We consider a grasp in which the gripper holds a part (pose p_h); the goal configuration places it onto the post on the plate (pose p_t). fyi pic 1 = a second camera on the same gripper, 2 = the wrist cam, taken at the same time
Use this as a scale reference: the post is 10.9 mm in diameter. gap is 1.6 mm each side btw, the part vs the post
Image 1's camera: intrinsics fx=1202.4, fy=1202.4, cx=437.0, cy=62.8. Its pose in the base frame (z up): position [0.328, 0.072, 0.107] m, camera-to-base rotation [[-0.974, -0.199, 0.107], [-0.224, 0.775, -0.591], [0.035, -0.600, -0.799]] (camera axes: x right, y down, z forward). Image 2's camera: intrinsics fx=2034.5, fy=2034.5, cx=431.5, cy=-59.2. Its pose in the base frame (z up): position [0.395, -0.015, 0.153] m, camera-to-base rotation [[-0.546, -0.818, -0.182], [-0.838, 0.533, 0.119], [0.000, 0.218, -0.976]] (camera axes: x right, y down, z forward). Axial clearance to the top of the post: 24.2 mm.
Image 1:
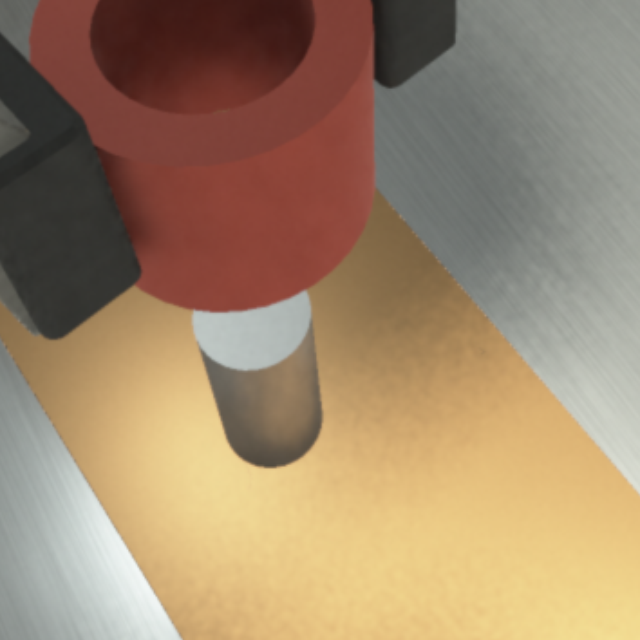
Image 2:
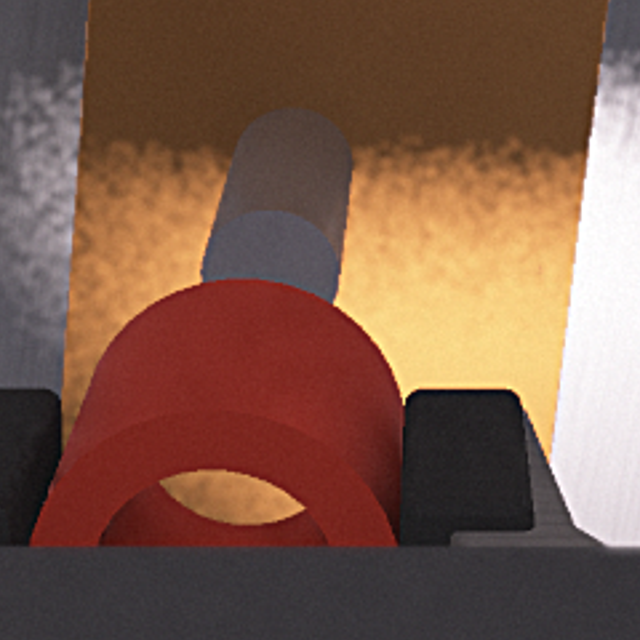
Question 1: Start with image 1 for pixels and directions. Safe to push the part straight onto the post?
Yes. It's lined up and straight, so guide it straight on.
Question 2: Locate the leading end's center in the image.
[234, 184]
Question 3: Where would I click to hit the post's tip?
[252, 314]
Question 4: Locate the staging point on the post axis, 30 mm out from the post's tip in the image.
[215, 135]
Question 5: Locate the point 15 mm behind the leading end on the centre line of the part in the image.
[212, 67]
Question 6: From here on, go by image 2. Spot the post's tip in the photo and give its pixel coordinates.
[270, 276]
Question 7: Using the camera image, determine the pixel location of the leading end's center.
[245, 427]
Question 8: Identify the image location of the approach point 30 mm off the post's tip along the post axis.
[233, 454]
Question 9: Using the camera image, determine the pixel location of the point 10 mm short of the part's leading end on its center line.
[230, 501]
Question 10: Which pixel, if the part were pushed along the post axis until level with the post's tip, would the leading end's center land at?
[272, 288]
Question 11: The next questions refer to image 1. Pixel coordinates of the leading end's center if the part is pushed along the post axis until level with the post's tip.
[260, 320]
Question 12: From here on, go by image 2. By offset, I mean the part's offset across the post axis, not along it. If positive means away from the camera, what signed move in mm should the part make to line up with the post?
-1 mm
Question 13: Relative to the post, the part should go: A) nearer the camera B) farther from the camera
A
